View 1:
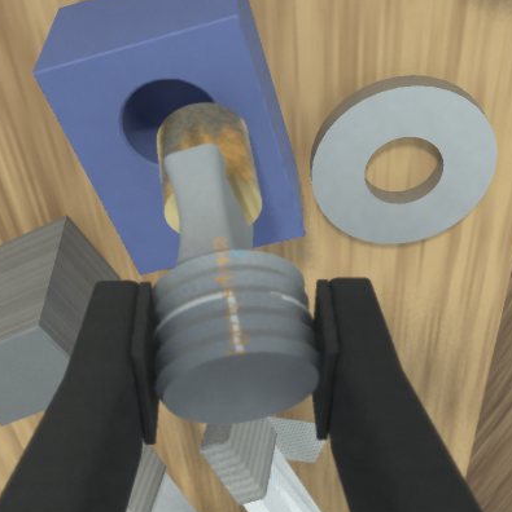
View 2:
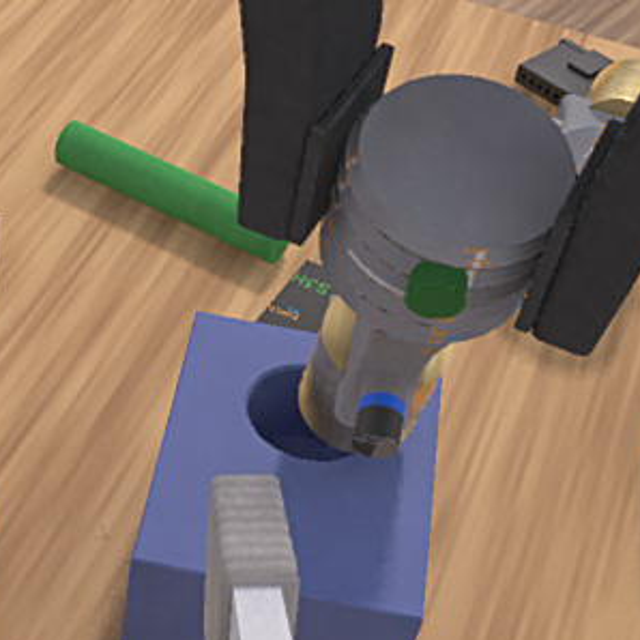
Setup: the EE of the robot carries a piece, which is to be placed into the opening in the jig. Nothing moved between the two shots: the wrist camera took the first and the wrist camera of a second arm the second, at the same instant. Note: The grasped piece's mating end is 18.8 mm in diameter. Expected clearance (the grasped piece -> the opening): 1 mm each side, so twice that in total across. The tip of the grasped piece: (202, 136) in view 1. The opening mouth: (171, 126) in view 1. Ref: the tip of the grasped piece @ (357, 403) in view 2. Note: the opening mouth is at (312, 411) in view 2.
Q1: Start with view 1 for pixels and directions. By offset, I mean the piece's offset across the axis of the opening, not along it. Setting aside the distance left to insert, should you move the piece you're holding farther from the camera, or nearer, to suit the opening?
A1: Farther
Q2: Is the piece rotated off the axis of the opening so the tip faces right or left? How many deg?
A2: 9° left
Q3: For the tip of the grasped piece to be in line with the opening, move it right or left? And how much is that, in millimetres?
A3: 6.4 mm left
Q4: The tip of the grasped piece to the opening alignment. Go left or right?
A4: Left
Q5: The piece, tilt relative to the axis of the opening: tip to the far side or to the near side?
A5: Near side
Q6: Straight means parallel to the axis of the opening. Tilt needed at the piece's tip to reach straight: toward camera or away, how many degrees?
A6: Away, 13°
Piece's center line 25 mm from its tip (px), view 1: (217, 230)
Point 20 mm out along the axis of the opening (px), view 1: (166, 180)
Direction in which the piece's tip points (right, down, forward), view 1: [-0.17, -0.83, 0.53]
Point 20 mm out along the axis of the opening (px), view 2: (336, 316)
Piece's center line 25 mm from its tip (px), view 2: (396, 315)
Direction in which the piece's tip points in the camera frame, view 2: [-0.06, 0.41, 0.91]
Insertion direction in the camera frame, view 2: [-0.06, 0.64, 0.76]
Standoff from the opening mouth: 4.8 mm
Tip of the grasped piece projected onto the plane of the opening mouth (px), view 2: (350, 424)
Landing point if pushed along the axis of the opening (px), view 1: (202, 124)
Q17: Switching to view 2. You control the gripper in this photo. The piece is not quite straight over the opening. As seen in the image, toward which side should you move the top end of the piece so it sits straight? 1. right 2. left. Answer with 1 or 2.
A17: 2
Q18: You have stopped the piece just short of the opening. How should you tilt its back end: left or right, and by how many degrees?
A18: Left, 4°
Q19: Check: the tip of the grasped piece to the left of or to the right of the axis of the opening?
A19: Right
